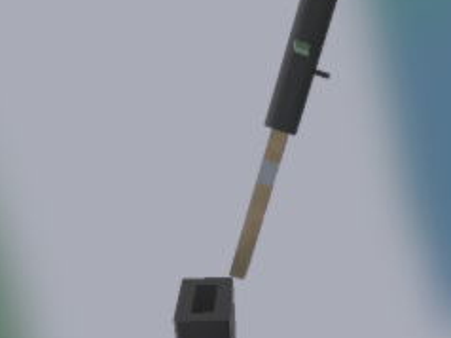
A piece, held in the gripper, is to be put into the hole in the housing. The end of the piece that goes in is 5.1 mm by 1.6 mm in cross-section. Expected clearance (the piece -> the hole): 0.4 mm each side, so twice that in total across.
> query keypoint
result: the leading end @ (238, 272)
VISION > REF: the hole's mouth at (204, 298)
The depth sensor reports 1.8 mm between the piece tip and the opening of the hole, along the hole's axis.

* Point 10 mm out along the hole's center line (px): (197, 206)

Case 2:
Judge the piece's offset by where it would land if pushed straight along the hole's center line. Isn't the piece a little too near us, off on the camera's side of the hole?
No

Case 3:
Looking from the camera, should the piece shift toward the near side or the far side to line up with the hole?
Near side
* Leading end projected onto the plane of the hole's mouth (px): (239, 288)
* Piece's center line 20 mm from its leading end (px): (297, 73)

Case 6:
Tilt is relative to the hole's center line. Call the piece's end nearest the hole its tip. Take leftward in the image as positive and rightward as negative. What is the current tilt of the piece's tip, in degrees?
19°

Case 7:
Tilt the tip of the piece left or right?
Right
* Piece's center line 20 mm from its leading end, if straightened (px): (228, 68)

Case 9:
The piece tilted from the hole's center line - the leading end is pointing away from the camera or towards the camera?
Towards

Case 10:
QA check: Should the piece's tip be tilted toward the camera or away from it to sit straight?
The tip should be tilted 13° away from the camera.
